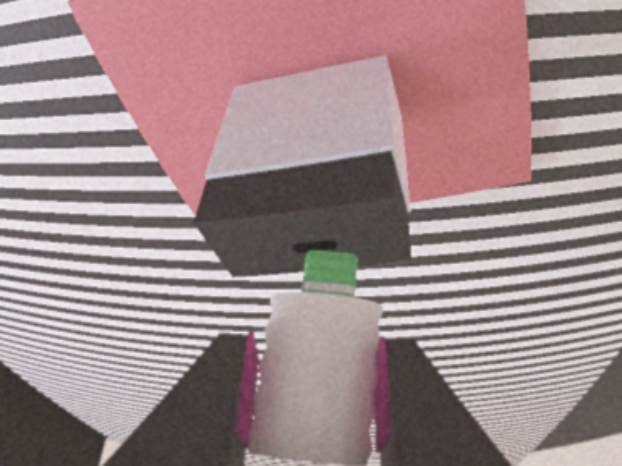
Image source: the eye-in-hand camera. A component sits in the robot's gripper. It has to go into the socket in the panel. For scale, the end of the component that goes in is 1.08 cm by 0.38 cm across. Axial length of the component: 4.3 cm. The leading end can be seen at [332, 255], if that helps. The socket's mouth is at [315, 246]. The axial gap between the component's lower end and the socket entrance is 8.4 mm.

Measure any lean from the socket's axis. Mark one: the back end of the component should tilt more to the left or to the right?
right

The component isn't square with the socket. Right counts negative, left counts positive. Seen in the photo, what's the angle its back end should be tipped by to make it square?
-3°

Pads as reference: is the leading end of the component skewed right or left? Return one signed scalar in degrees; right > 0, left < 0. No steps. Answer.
5

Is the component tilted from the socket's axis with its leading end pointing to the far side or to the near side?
near side

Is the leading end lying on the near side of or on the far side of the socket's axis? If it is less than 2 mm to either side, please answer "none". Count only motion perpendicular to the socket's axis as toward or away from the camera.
near side

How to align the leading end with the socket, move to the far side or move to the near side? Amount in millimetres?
9.0 mm to the far side

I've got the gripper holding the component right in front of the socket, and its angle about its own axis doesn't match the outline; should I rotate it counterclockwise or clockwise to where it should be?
Rotate it 17° counterclockwise.

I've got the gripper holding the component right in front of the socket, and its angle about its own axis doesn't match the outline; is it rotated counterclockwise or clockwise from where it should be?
It's rotated 17° clockwise from where it should be.

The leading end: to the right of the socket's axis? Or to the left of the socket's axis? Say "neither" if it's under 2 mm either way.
right

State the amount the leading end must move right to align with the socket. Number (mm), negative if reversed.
-3.9
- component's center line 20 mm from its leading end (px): [321, 346]
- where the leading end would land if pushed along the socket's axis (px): [333, 224]
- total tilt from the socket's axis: 11°
